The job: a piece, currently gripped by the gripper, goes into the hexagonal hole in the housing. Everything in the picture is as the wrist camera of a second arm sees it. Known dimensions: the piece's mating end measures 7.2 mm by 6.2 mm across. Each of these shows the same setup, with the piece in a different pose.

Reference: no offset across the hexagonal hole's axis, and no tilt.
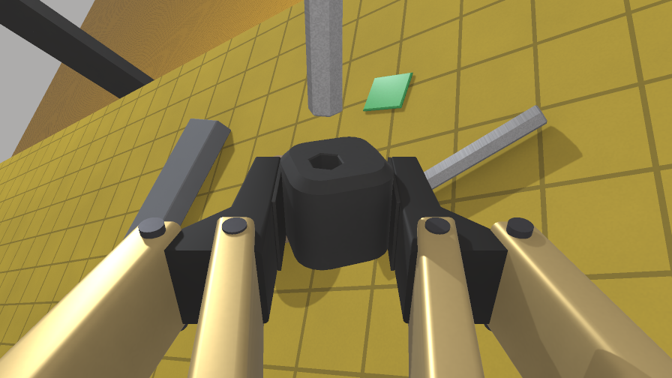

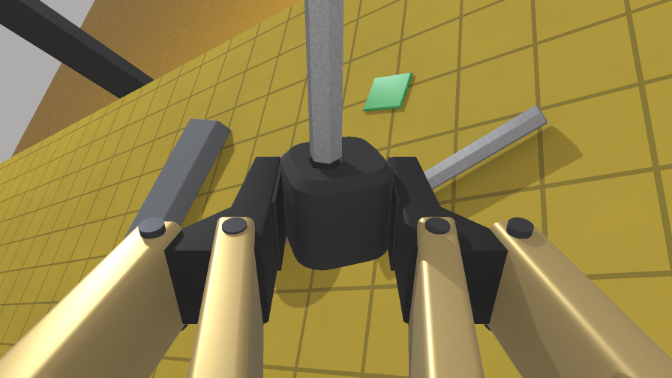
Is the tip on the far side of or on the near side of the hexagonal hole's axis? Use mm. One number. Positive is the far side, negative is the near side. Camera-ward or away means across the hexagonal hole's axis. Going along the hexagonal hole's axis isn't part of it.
-0.1

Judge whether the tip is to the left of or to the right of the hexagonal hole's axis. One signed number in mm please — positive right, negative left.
0.0
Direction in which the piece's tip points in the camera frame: [0.00, 0.80, 0.60]

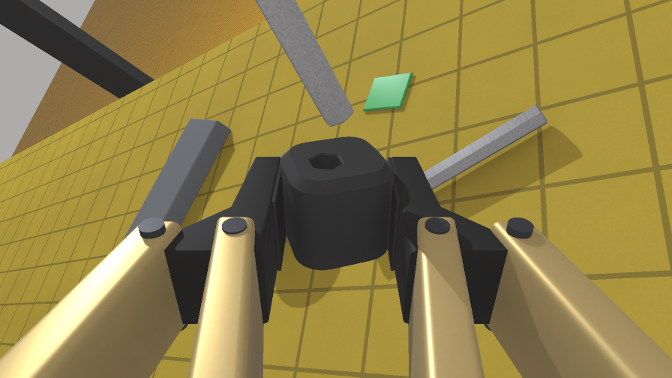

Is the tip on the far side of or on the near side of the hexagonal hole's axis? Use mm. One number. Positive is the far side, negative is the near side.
3.9

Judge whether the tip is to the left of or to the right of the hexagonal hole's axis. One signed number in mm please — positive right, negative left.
3.1
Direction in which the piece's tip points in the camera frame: [0.44, 0.71, 0.55]

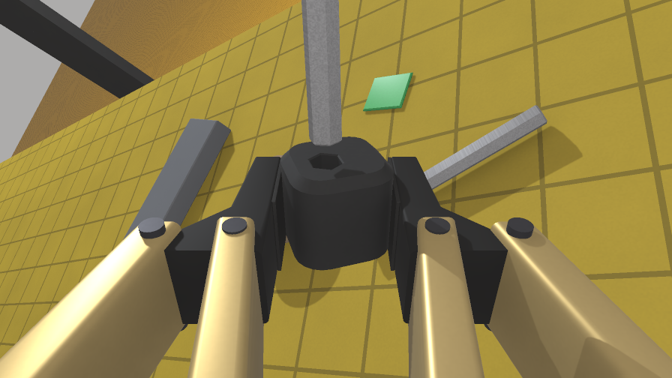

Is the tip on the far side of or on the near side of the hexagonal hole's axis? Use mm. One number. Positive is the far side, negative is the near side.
0.1

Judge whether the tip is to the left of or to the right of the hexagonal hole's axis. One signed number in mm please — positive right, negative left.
0.0
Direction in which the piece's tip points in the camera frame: [0.03, 0.89, 0.45]

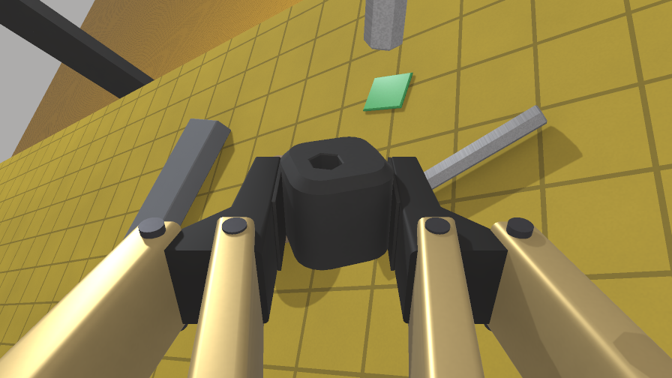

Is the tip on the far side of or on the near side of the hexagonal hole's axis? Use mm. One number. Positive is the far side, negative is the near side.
-2.7

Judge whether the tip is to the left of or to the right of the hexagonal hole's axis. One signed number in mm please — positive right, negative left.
10.9
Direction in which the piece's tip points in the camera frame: [-0.02, 0.76, 0.65]

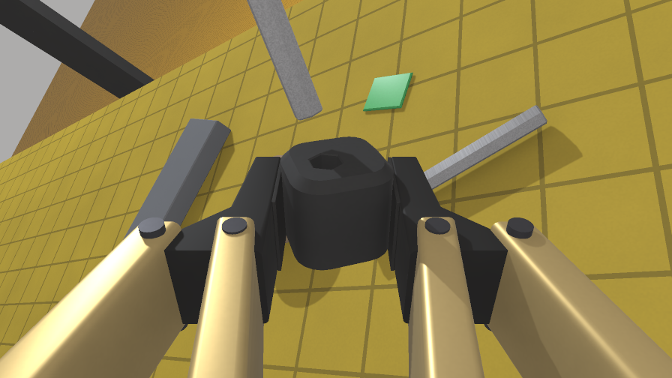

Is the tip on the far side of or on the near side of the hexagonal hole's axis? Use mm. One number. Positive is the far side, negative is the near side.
10.9

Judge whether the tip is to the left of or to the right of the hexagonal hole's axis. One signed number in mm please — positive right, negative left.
-3.4
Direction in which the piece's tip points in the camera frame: [0.34, 0.85, 0.39]

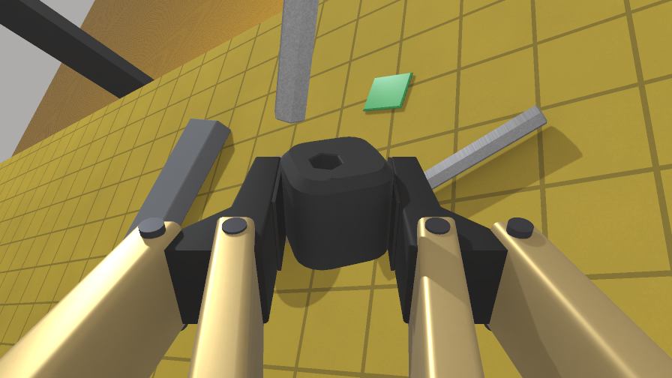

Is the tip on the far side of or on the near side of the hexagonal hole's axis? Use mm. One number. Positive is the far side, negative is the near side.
3.5

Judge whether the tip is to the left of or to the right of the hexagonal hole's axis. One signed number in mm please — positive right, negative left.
-7.5
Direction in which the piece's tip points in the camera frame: [-0.14, 0.83, 0.53]

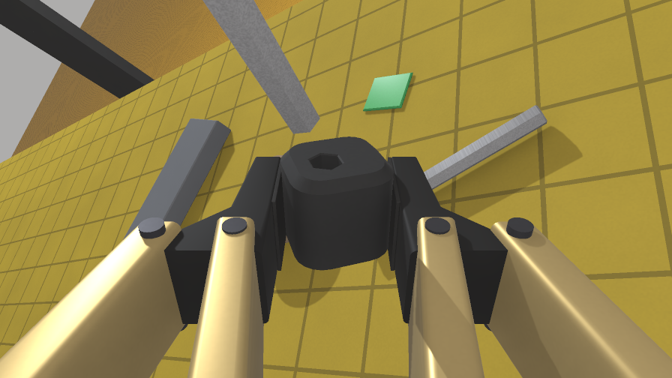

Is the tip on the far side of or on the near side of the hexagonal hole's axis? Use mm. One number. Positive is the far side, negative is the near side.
-2.1

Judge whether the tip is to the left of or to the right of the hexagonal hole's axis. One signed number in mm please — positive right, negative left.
-4.3
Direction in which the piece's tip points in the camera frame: [0.29, 0.45, 0.85]
